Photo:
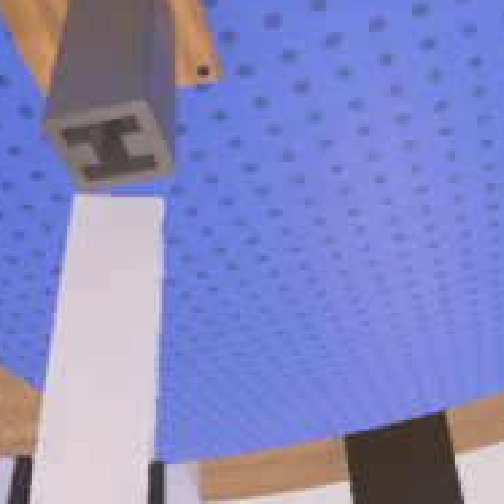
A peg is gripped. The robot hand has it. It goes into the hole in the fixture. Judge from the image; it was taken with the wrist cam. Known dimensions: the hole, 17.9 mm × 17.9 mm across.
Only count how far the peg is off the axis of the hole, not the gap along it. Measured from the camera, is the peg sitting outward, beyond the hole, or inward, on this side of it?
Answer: Outward

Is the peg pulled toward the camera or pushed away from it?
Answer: pushed

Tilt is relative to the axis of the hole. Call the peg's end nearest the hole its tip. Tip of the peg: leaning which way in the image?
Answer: Right

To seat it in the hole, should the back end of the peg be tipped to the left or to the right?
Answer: right

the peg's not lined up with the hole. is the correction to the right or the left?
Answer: to the left

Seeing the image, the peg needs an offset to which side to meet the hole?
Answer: The left

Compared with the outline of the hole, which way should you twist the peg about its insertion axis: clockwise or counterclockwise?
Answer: Twist it counterclockwise.
